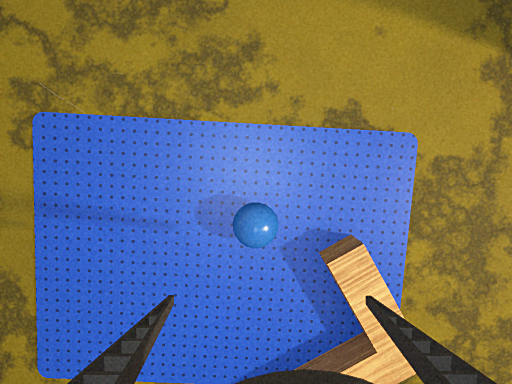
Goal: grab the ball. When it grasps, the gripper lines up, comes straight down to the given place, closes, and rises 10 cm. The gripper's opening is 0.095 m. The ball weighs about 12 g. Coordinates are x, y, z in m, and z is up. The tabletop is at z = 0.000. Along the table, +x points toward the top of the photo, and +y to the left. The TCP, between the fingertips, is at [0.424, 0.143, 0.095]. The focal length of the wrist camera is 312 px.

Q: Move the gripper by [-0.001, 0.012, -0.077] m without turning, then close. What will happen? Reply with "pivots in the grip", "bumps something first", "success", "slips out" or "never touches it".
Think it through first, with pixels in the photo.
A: Open fingertips: [183, 253] and [311, 254]
Their height above the table: 0.017 m
Way in: clear.
Between the pads: nothing. They close 0.003 m to the side of it.
Answer: never touches it
